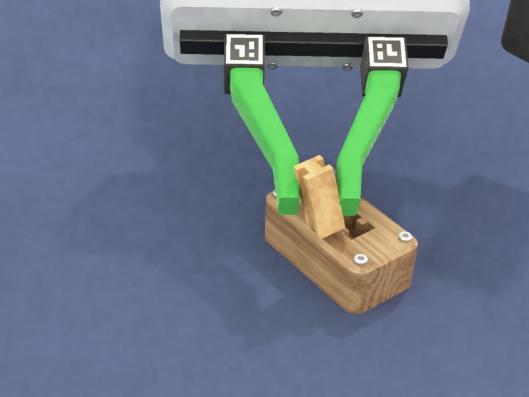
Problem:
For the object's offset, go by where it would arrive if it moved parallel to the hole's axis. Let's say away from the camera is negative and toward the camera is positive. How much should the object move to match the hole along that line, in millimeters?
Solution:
-7.9 mm
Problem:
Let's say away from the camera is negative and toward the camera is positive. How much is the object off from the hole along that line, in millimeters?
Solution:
+7.9 mm
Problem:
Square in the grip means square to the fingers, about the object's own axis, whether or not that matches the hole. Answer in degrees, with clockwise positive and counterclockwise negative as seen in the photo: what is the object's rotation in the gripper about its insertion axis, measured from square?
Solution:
-24°
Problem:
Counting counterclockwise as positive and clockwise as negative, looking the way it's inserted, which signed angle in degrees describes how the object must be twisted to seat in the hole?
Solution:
12°
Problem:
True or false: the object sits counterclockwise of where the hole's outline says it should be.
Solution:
False.
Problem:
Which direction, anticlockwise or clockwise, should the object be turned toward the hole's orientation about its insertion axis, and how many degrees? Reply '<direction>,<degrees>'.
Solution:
anticlockwise,12
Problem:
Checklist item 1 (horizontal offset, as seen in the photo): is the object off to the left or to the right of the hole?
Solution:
Left
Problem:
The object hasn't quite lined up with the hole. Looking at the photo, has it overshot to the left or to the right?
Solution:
It has overshot to the left.
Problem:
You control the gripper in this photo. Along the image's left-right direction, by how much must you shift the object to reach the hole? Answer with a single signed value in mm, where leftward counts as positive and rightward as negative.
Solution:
-10.8 mm
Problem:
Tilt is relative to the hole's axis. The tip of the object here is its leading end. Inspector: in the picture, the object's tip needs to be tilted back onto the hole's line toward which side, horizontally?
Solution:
Left
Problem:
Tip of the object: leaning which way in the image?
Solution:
Right
